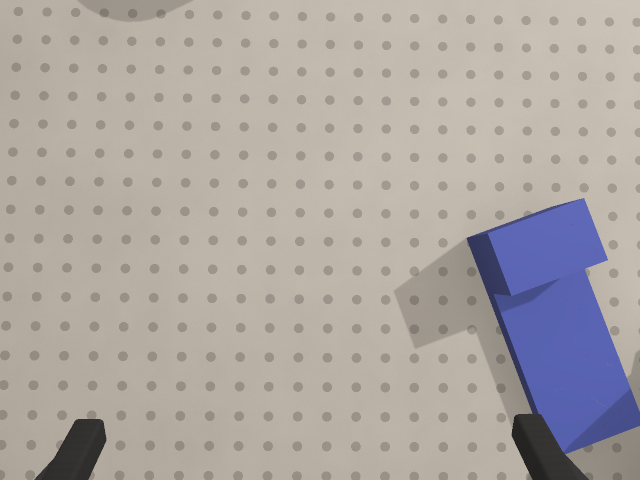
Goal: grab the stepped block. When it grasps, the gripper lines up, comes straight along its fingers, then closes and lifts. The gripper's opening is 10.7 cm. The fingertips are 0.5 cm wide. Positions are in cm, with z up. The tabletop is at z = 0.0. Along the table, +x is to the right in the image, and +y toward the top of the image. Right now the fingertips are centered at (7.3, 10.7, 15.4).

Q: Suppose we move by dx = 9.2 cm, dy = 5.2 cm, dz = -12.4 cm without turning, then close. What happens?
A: It's held firmly, and lifts cleanly.

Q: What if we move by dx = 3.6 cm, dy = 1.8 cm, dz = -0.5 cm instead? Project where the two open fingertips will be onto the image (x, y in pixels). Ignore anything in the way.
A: (244, 356) and (631, 353)

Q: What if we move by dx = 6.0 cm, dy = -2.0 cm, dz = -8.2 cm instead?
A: (325, 423) and (589, 420)

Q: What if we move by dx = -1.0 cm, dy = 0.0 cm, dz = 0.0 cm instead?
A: (66, 428) and (473, 423)
